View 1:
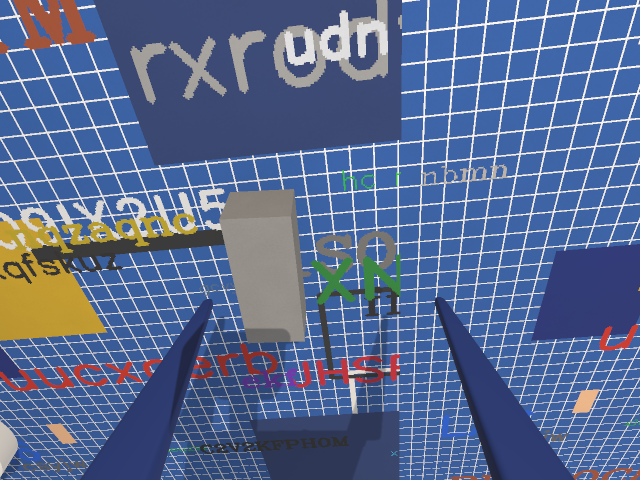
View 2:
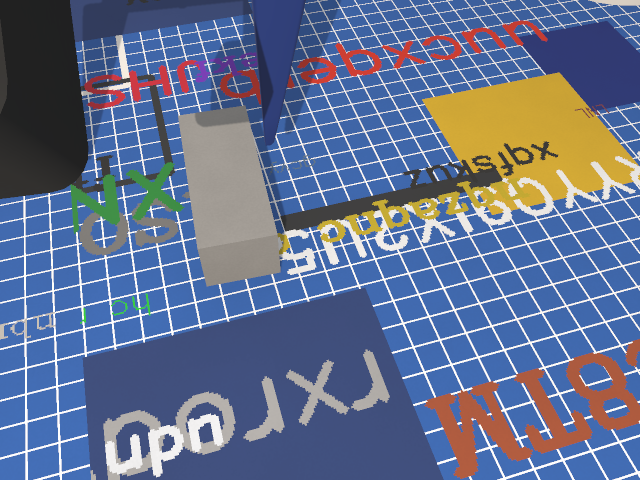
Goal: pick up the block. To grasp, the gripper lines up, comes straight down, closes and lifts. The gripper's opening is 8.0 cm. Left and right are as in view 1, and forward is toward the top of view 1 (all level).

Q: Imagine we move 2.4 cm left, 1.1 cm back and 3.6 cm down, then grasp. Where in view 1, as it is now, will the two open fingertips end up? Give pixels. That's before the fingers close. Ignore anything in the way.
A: (182, 265) and (359, 263)

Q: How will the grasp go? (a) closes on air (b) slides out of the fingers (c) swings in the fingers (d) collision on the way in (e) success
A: e

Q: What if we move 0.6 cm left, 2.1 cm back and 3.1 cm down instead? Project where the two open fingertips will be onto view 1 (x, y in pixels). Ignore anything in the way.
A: (221, 288) and (397, 287)
